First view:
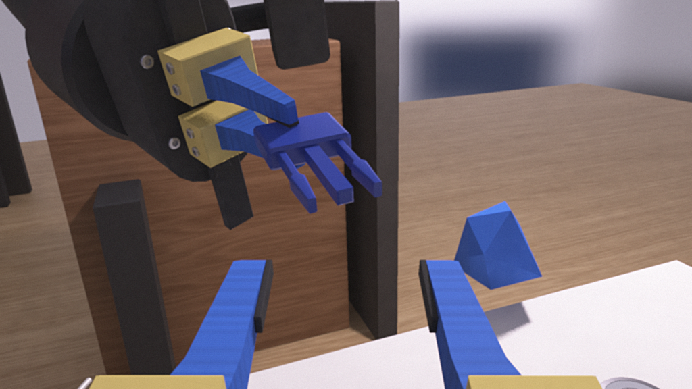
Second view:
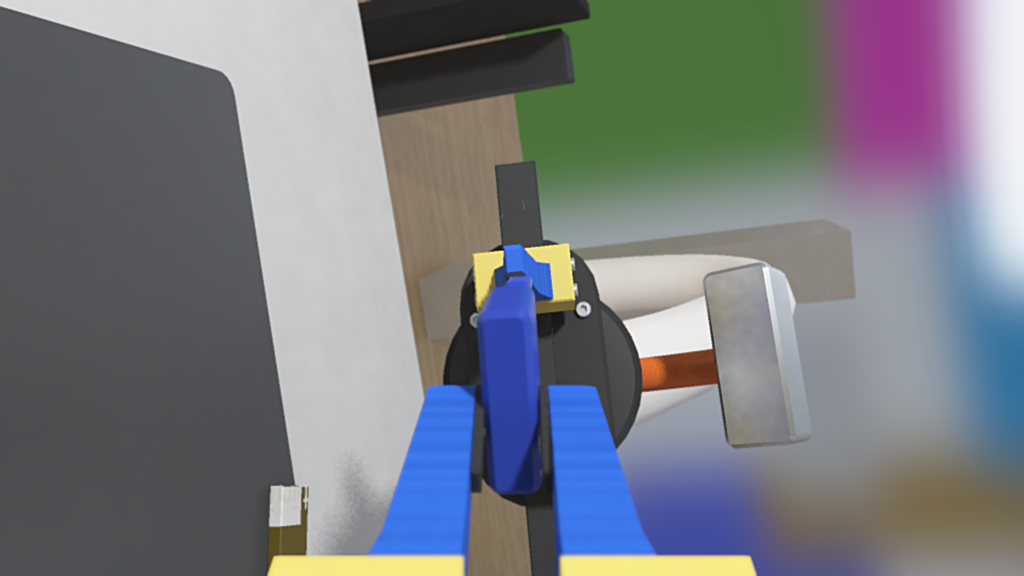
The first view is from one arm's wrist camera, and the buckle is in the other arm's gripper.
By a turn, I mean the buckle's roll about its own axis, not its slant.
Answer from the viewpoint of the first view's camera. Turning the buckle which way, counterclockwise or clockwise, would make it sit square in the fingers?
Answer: Counterclockwise

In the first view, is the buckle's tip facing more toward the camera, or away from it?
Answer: Toward
